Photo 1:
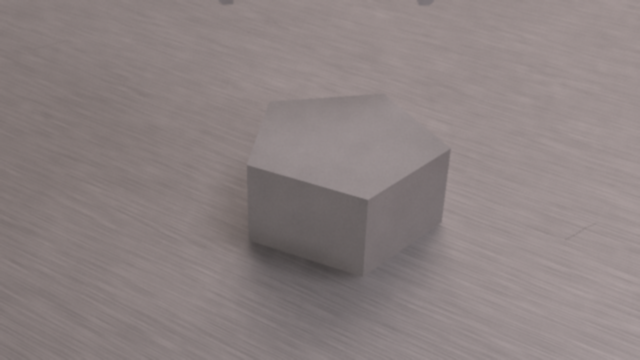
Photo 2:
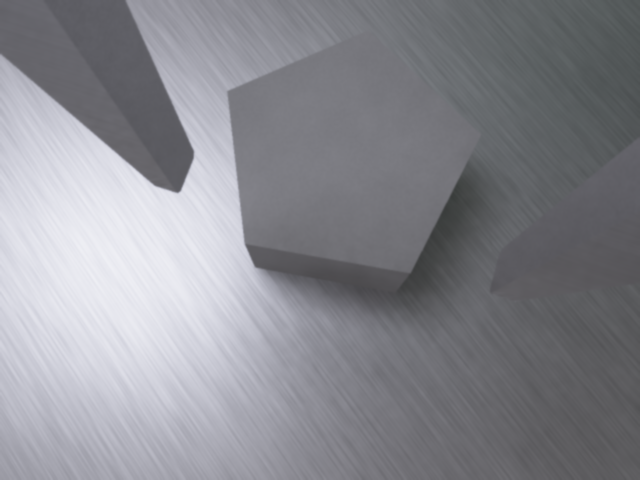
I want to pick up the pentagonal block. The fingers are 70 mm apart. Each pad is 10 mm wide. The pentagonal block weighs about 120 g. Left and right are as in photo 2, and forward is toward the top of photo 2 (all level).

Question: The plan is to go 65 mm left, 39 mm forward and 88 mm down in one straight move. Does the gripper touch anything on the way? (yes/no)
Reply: yes
